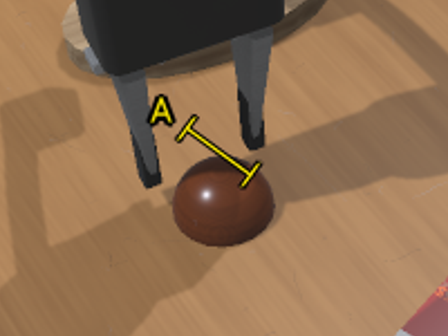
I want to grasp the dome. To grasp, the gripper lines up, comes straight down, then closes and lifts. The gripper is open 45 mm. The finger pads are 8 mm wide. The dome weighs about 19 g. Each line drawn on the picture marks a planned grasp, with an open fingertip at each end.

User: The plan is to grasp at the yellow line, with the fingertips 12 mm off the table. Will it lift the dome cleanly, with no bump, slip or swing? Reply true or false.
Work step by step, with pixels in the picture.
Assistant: Open fingertips: [186, 128] and [250, 174]
Way in: a finger hits the dome at [243, 168].
Answer: false
